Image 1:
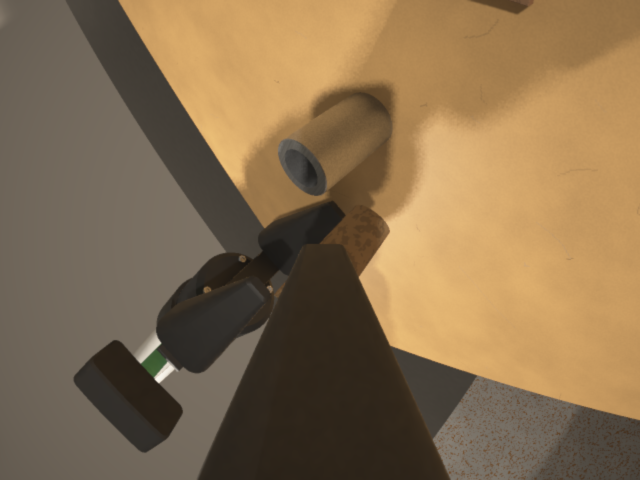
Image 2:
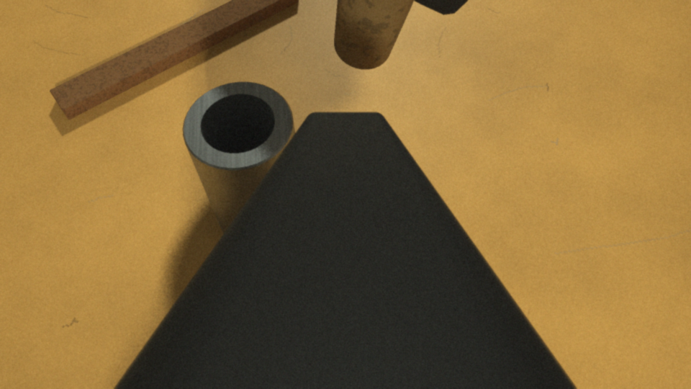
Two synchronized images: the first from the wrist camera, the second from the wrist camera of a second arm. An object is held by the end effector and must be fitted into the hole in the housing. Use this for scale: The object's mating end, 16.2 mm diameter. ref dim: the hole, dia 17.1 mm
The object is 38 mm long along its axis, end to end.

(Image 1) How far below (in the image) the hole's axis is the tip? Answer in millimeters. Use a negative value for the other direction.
+29.5

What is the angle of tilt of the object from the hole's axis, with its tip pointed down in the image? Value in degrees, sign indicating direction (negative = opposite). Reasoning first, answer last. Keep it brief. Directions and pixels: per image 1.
Tip at (372, 220)
10 mm back along its center line: (353, 243)
If it were straight, that would be at (352, 239)
The difference has a component of 4.1 px down in the image
At about 3.17 px/mm, that's 4.1 / 3.17 = 1.3 mm
Its rear end leans asin(1.3 / 10) = 7° that way, so its tip points up in the image
=> -7

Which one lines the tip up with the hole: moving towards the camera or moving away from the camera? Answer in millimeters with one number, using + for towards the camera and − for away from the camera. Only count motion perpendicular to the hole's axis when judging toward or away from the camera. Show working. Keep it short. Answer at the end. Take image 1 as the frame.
Image 1: tip at (372, 220), hole at (300, 168)
Image 2: tip at (362, 44), hole at (237, 122)
Let g be the gap along the axis, d the offset away from image 1's camera, and s the offset downward in image 1
s ≈ 29.5 mm
In image 1 it looks -8.3 mm out along the axis: 0.87 g + 0.48 d - 0.06 s = -8.3
In image 2 it looks 11.0 mm out along the axis: 0.63 g - 0.75 d - 0.21 s = 11.0
Solving: g = 3.5 mm, d = -20.0 mm
=> -20.0

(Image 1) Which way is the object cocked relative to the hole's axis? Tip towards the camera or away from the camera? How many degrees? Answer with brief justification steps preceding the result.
Tip at (372, 220)
10 mm back along its center line: (353, 243)
If it were straight, that would be at (352, 239)
The difference has a component of 2.7 px away from the camera
At about 1.55 px/mm, that's 2.7 / 1.55 = 1.7 mm
Its rear end leans asin(1.7 / 10) = 10° that way, so its tip points towards the camera
=> towards, 10°
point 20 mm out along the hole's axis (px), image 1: (261, 199)
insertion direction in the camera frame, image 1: [0.67, -0.62, 0.42]
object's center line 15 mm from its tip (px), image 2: (373, 4)
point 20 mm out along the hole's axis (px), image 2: (221, 61)
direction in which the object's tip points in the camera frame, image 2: [-0.13, 0.35, 0.93]
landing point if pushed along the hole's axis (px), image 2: (362, 54)
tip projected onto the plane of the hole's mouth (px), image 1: (378, 213)
